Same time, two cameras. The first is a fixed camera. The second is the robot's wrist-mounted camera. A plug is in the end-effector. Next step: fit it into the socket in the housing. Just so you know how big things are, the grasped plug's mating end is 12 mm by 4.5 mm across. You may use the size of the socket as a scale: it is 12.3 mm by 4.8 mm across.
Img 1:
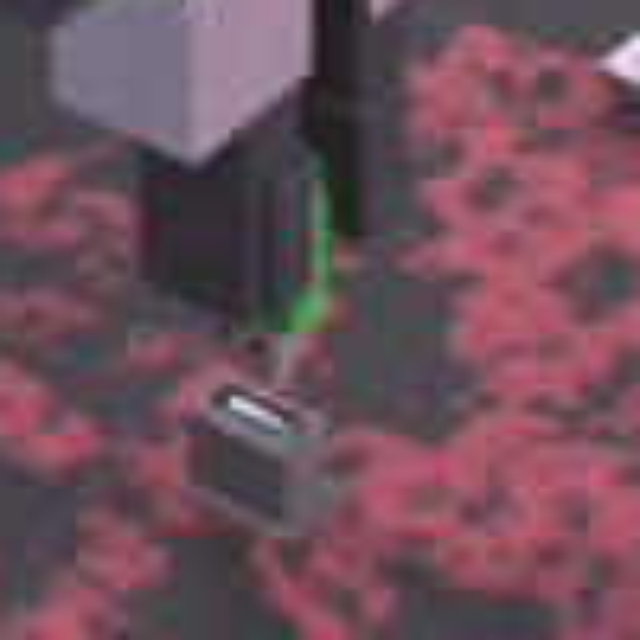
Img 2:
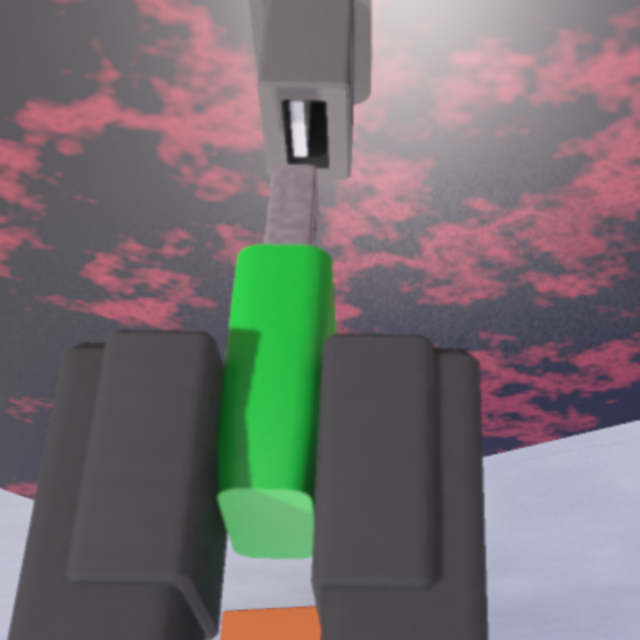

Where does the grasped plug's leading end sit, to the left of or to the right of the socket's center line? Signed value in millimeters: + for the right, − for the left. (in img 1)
-0.5

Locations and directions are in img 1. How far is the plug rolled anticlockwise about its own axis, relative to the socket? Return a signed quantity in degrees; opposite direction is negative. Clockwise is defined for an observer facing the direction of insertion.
1

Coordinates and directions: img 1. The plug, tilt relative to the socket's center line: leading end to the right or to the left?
Left

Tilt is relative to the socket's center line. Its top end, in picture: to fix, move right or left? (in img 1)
left

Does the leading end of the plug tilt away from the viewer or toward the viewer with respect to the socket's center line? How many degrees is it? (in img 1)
3° away

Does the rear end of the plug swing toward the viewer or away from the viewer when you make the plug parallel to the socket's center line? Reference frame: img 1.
Away

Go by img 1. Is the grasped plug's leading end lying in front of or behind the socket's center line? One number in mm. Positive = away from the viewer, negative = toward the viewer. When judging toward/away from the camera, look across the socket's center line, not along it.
1.1

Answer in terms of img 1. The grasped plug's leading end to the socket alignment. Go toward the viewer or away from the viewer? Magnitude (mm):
1.1 mm toward

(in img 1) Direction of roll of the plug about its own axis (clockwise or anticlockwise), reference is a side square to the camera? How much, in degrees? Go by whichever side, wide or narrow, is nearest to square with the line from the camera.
35° clockwise
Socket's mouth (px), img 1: (253, 411)
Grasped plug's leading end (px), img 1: (248, 361)
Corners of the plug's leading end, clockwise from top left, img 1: (201, 350), (222, 332), (295, 372), (274, 391)
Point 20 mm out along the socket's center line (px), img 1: (250, 295)
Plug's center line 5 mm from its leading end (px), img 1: (250, 334)
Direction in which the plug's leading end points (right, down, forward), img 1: [-0.06, 0.76, 0.64]
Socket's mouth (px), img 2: (306, 135)
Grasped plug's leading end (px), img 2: (298, 199)
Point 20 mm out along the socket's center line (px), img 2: (294, 295)
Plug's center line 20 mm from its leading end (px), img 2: (284, 363)
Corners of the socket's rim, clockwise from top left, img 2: (280, 99), (326, 100), (329, 169), (287, 168)
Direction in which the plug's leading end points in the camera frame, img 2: [0.02, -0.80, 0.61]
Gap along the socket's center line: 7.8 mm
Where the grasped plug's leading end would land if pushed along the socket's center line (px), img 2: (302, 141)
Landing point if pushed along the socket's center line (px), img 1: (249, 406)
